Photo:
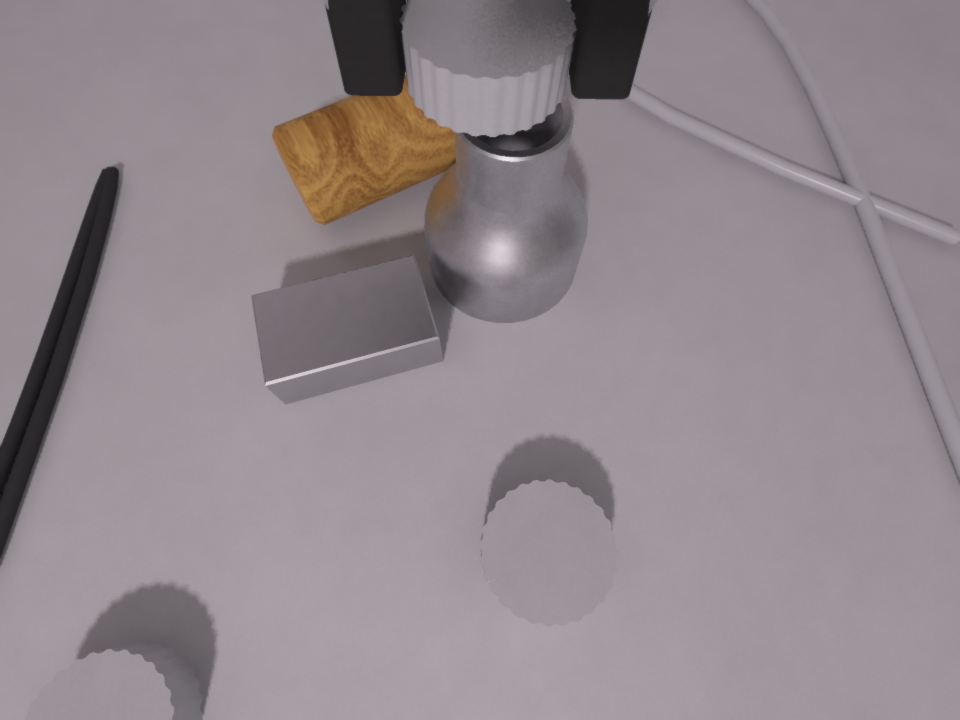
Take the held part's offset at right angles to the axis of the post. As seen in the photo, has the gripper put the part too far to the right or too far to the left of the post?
It has put it too far to the left.
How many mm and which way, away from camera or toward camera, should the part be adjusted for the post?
1.2 mm away from the camera.
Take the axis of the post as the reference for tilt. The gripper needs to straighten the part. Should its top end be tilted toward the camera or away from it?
toward
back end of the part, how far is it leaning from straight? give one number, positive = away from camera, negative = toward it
+2°
